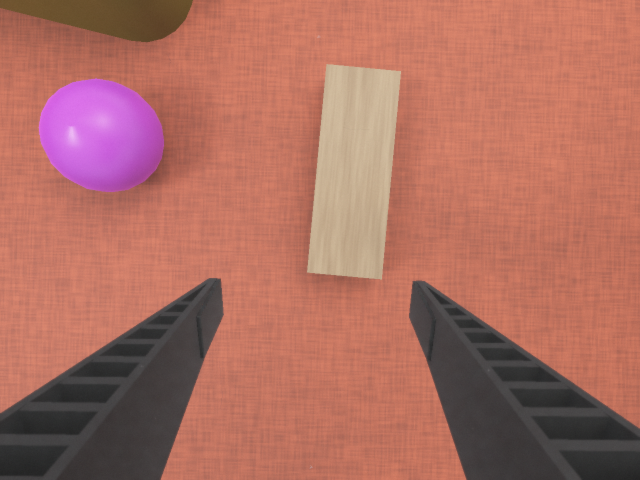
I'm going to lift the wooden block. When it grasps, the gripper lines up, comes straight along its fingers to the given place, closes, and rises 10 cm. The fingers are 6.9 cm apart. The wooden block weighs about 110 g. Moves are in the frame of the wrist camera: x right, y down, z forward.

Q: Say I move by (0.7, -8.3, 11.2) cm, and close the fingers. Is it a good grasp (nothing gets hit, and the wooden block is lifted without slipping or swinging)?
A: No
